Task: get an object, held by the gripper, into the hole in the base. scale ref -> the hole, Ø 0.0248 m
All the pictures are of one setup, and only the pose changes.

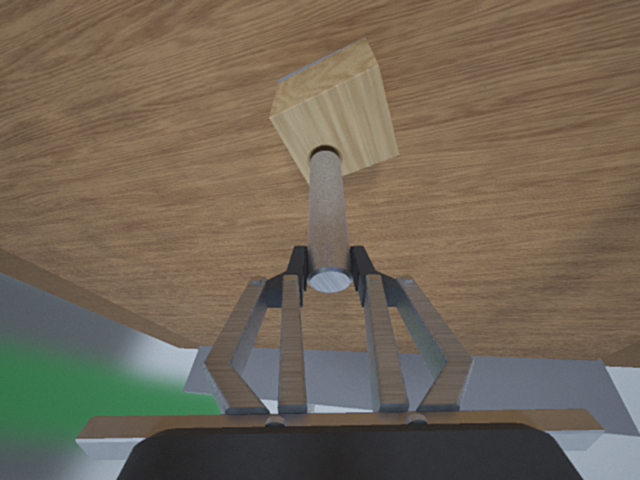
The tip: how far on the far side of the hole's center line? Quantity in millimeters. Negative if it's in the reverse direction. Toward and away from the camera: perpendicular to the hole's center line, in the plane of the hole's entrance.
0.0
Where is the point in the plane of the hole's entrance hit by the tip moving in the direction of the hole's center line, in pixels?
(325, 160)

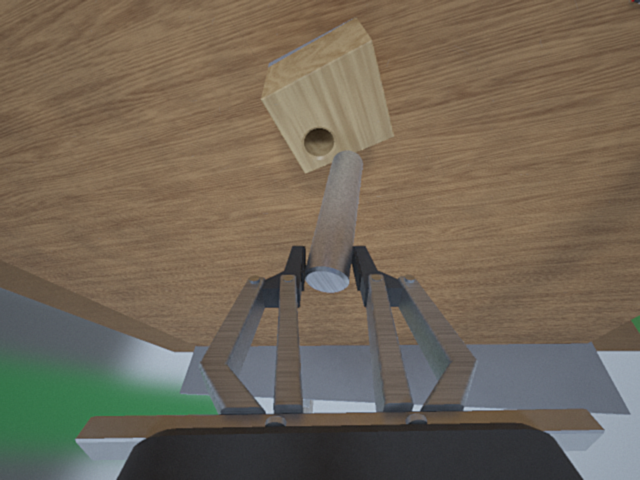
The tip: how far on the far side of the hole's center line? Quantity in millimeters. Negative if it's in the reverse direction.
13.1
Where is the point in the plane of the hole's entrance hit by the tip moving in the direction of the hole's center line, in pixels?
(345, 153)

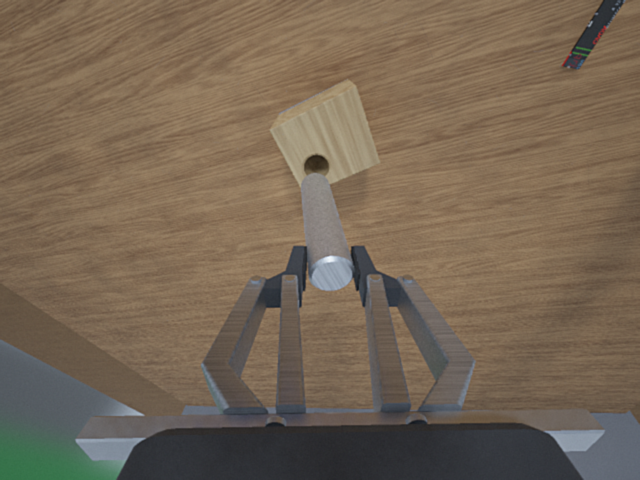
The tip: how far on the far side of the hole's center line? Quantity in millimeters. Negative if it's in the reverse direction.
4.2
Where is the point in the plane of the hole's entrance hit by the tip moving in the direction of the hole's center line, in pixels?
(315, 172)

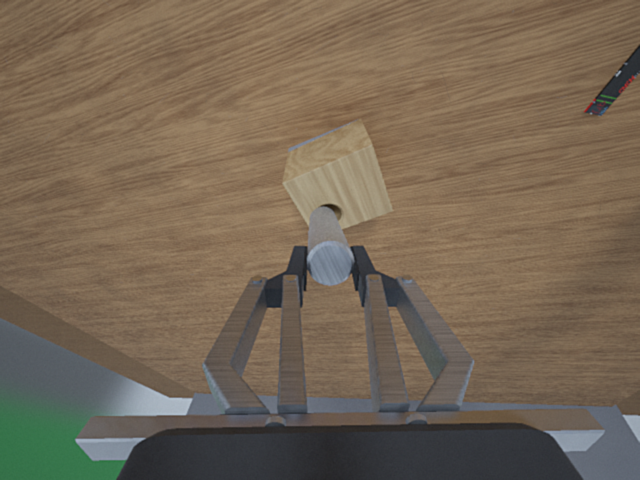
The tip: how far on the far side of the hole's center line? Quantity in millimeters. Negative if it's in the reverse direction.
-1.0
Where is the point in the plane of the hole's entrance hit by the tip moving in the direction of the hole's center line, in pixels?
(322, 215)

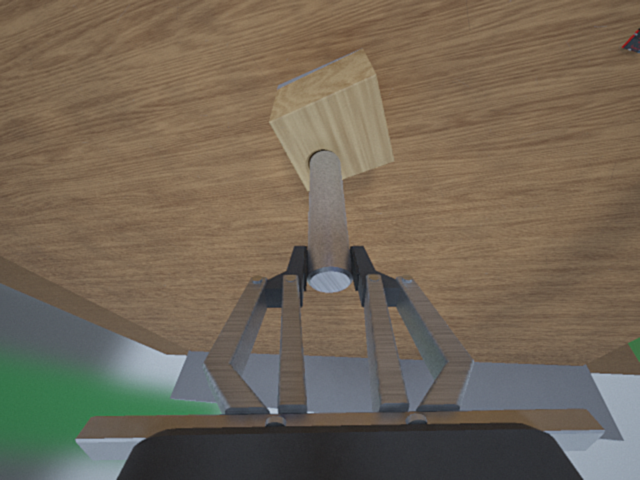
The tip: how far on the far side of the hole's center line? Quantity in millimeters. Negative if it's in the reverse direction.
-5.0
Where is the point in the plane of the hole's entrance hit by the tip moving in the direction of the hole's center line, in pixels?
(324, 159)
